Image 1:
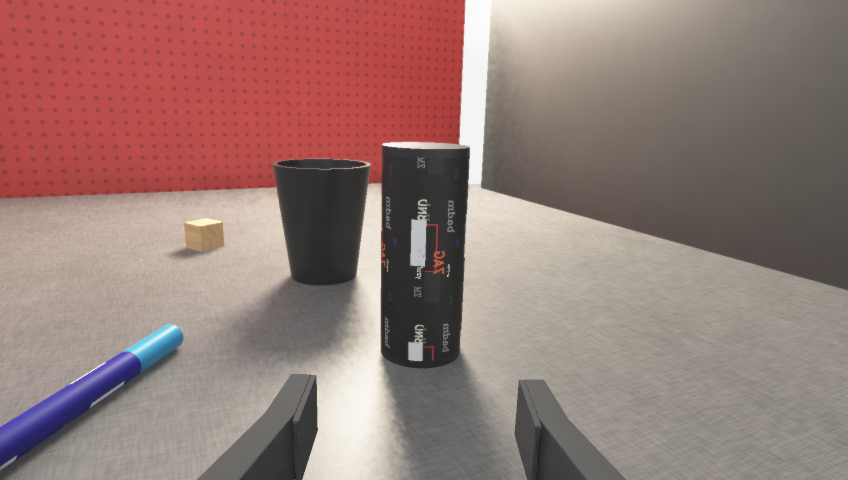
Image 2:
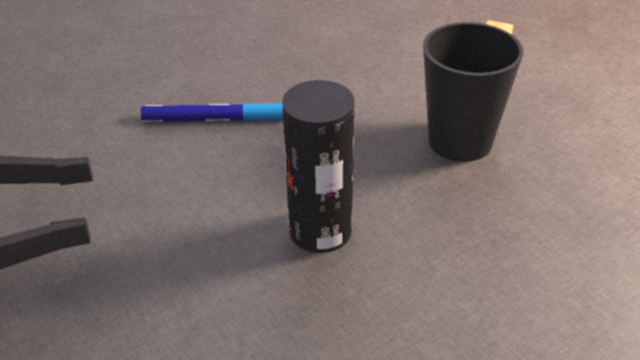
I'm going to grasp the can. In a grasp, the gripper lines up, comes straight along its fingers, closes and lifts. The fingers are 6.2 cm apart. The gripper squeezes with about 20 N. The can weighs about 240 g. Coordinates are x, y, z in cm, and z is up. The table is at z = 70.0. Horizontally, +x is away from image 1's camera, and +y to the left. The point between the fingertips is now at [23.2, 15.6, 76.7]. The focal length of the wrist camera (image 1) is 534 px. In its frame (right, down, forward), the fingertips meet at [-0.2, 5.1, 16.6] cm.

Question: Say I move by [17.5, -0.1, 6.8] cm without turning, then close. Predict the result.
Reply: It's held firmly, and lifts cleanly.

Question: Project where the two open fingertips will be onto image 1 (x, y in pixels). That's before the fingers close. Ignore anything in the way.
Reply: [374, 142] and [477, 145]

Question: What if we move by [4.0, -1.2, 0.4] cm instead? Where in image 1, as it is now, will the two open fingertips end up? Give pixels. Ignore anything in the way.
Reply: [367, 337] and [529, 341]

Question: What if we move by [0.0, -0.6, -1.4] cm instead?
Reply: [337, 442] and [532, 446]
